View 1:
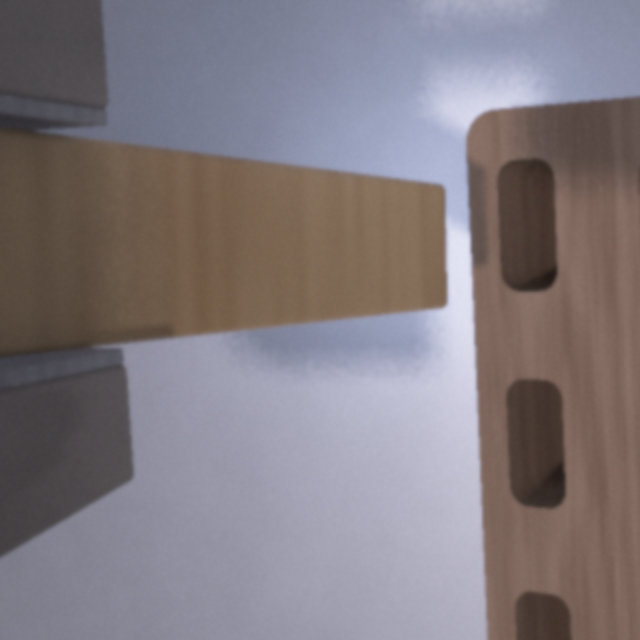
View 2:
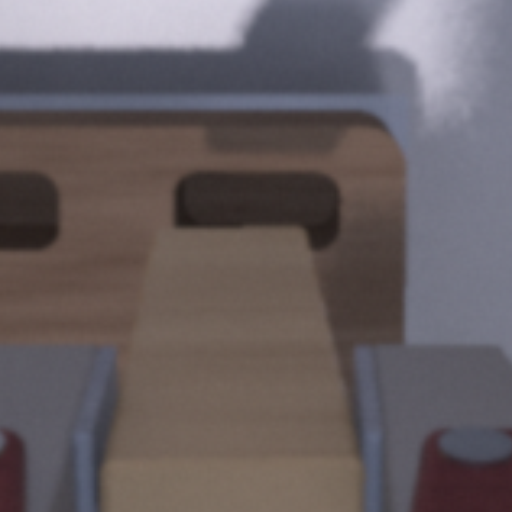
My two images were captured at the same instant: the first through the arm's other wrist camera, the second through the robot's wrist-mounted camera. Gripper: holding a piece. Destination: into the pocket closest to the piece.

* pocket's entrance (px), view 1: [527, 225]
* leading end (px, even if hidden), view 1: [430, 246]
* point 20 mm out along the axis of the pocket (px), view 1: [463, 227]
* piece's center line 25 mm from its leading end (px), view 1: [314, 245]
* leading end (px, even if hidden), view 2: [230, 252]
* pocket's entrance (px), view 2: [256, 211]
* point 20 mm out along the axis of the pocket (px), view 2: [253, 237]
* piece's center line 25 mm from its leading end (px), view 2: [230, 308]
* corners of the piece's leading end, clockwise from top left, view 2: [158, 232], [301, 231], [301, 271], [158, 273]
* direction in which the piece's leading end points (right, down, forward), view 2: [-0.04, -0.19, 0.98]
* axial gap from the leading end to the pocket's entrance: 29 mm
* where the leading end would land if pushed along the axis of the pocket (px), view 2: [238, 212]
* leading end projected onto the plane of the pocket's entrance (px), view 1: [528, 239]
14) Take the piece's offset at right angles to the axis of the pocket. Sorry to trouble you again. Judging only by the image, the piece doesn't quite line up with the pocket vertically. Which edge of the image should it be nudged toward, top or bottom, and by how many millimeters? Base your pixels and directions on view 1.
Top, 2 mm
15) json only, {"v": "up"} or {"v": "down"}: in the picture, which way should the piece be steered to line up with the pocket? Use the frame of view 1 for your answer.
{"v": "up"}
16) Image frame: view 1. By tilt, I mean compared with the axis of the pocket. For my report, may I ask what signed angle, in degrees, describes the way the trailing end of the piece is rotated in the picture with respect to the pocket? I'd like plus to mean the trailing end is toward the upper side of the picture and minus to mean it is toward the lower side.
+2°
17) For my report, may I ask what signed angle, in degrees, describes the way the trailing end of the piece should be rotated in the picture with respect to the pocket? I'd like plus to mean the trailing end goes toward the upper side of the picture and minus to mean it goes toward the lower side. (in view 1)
-2°
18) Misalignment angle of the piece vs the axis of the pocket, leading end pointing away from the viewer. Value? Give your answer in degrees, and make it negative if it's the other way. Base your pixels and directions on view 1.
2
